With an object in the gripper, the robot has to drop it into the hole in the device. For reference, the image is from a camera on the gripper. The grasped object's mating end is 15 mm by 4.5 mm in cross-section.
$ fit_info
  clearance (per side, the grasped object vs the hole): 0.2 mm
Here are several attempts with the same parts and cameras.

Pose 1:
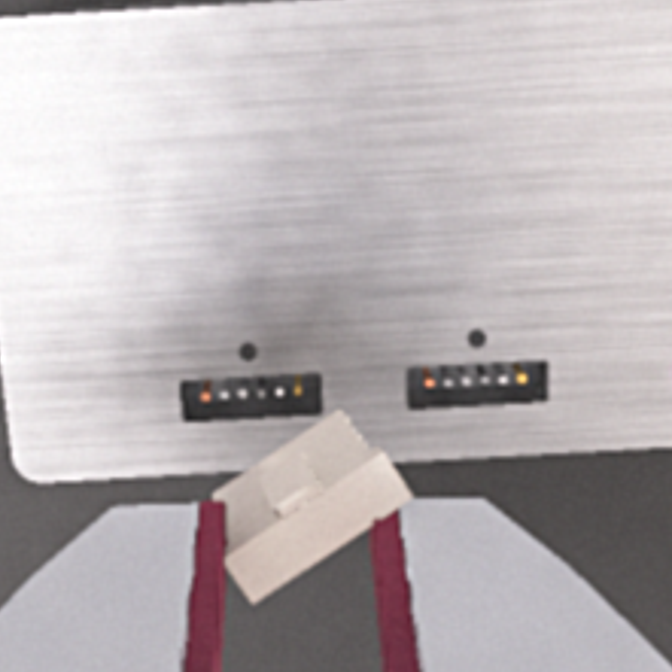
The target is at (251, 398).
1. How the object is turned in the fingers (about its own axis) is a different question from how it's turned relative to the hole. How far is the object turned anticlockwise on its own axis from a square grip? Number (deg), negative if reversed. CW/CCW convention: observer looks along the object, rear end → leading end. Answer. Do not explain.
+31
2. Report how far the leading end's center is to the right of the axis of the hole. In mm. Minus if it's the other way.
+4
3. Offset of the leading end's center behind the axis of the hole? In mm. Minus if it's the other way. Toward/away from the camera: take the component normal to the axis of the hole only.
+1
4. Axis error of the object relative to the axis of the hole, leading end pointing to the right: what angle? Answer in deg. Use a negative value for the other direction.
-9

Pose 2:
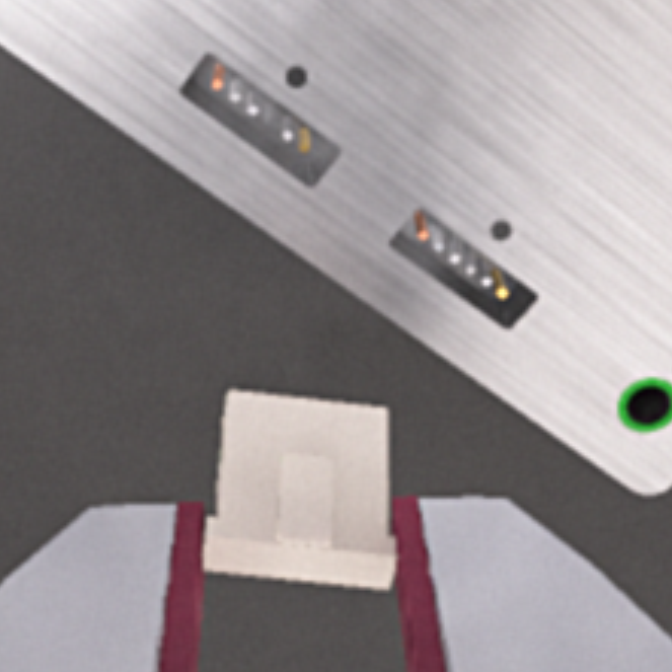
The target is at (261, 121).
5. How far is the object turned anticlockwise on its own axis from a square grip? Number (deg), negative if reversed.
-8
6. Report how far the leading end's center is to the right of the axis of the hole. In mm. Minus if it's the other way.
+4
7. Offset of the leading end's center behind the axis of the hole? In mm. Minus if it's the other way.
+25
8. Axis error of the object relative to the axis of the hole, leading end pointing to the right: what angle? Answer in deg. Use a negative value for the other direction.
+3

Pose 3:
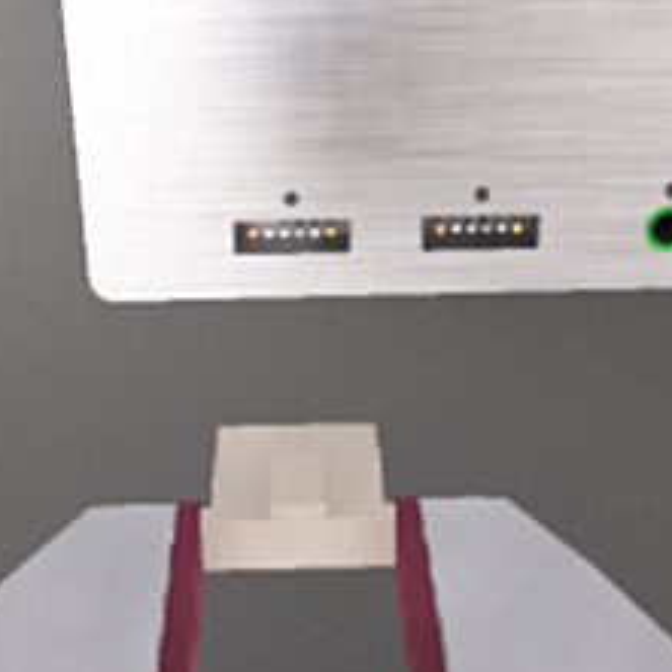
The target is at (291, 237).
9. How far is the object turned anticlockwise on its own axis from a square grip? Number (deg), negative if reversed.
0
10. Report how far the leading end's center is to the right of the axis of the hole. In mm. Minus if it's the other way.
0
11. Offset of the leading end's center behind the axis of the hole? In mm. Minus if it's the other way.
0
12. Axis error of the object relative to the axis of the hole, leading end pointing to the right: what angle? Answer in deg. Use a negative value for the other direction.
0

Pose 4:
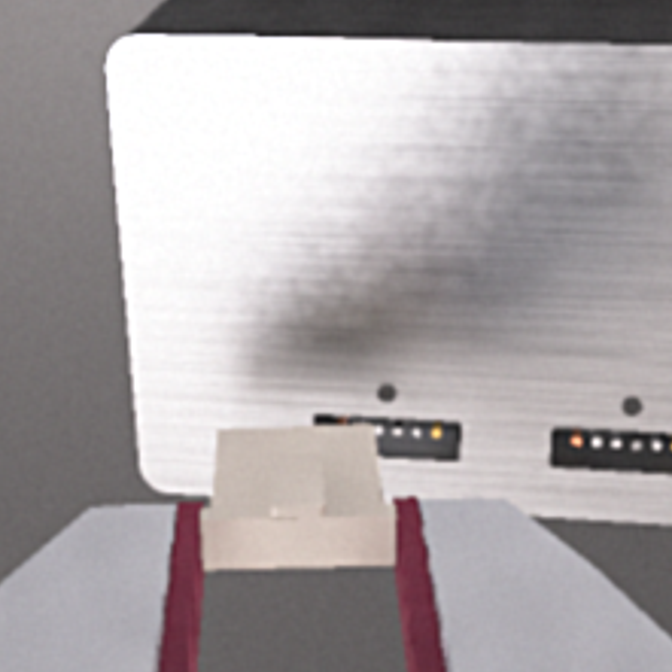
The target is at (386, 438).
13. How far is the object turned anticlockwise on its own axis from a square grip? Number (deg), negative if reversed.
0
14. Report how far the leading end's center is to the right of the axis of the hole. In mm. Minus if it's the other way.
-9
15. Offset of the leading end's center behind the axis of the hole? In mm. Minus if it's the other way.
-3
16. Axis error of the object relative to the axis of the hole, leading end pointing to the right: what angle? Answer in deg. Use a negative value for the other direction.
-9

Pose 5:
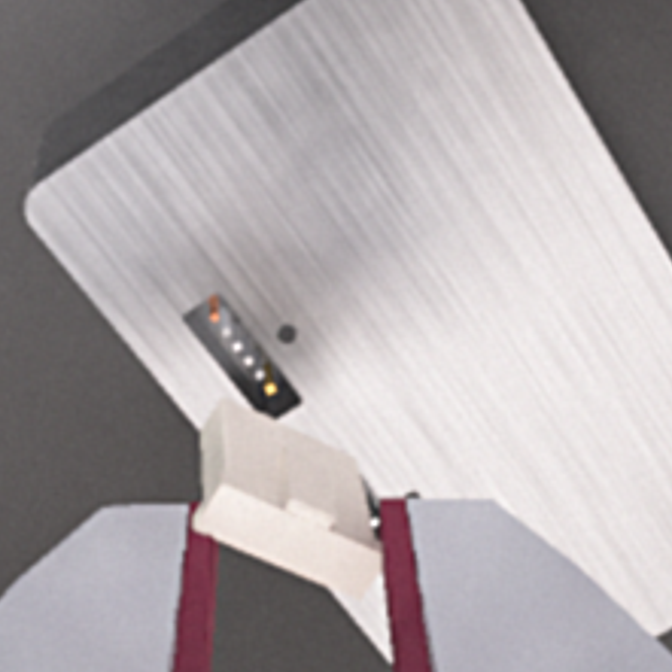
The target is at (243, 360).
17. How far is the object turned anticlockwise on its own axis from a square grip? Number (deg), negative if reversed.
-31
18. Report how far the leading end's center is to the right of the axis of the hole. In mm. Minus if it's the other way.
+2
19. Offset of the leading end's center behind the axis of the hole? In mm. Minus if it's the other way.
+4
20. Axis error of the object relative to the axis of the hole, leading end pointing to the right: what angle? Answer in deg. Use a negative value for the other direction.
0

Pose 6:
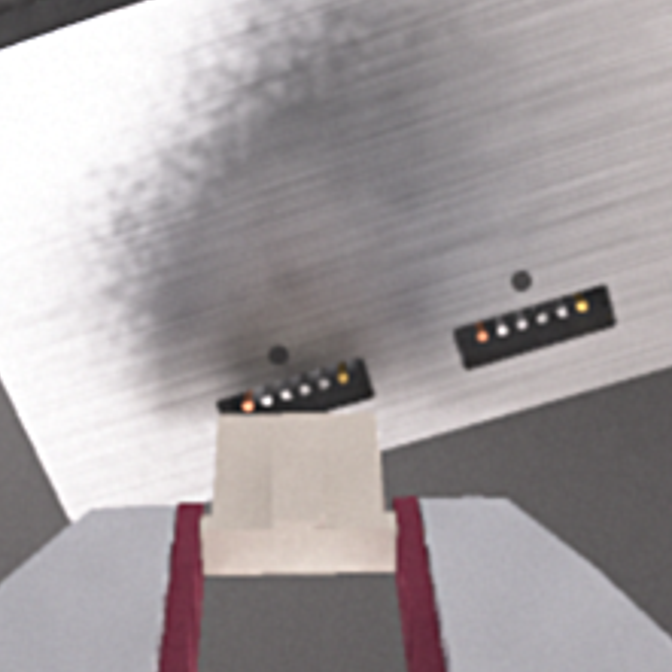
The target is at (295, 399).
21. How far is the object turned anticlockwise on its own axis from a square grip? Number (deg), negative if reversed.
0
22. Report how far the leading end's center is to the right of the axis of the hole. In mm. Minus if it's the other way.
0
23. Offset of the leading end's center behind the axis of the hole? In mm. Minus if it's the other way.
0
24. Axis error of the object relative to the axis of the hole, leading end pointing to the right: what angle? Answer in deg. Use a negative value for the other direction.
0

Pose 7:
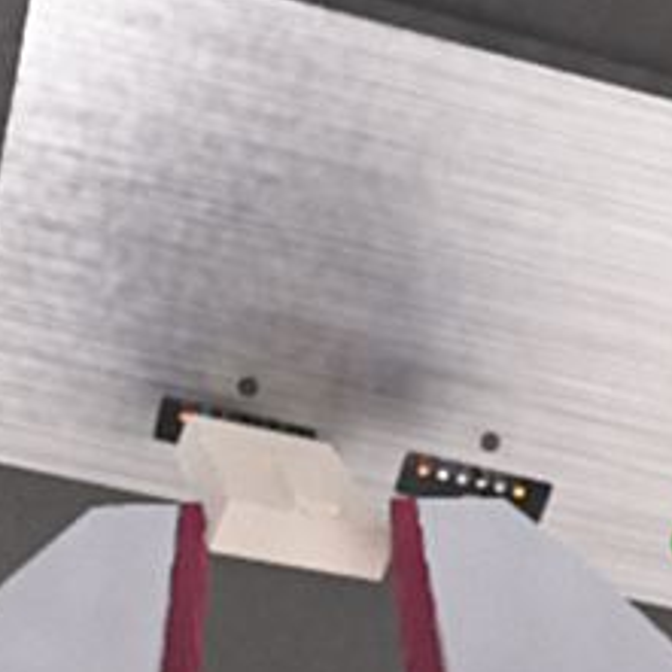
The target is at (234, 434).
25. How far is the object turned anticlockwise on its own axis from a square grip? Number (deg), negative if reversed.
-23
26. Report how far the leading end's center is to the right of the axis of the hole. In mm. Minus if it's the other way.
+2
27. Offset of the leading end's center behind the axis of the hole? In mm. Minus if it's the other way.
+1
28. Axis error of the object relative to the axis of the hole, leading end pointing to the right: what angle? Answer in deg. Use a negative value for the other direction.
-15
